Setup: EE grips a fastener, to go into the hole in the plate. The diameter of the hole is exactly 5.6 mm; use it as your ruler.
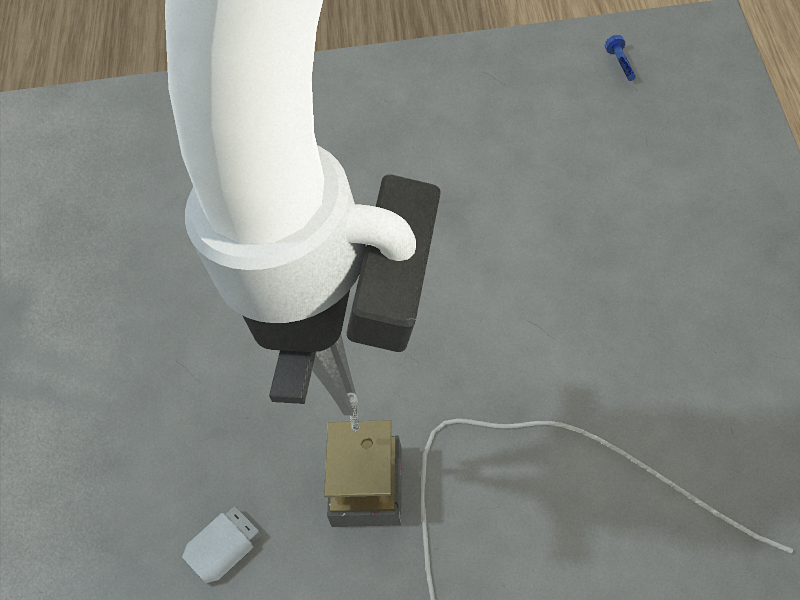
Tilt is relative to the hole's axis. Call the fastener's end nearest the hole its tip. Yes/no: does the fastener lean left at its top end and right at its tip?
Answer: no
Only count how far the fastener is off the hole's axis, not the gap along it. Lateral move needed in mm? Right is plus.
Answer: 3.4 mm
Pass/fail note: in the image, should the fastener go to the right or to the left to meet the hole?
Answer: To the right
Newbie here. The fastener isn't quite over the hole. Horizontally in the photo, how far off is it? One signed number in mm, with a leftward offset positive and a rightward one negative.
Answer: +3.4 mm
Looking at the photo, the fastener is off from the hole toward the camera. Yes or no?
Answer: No
